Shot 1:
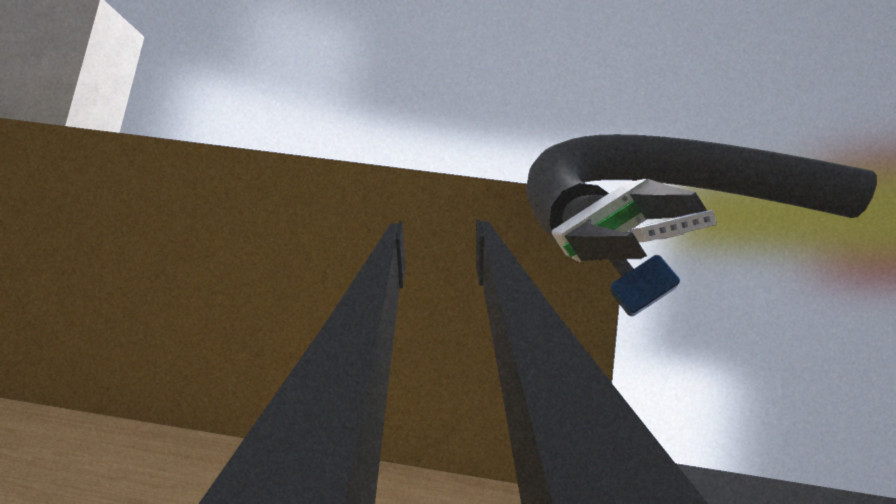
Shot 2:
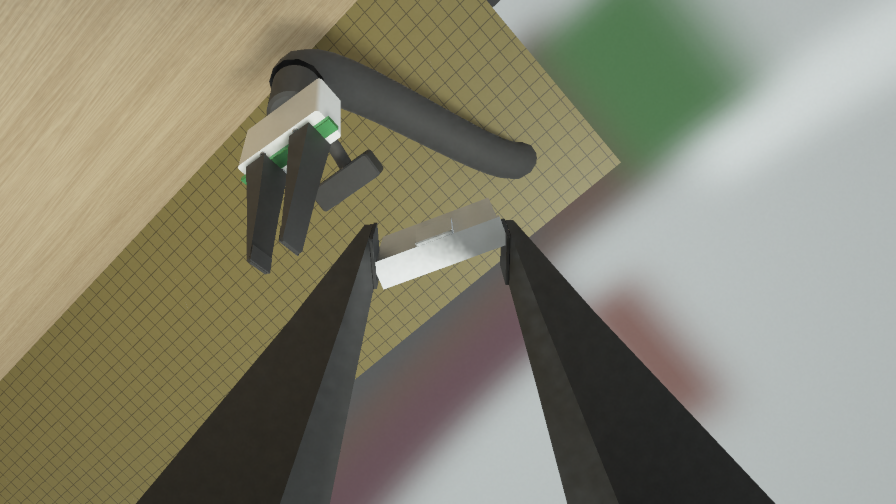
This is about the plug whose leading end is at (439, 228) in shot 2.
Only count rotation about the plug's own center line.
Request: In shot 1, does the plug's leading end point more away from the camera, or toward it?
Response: toward
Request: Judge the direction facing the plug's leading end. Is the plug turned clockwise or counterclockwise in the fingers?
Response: clockwise
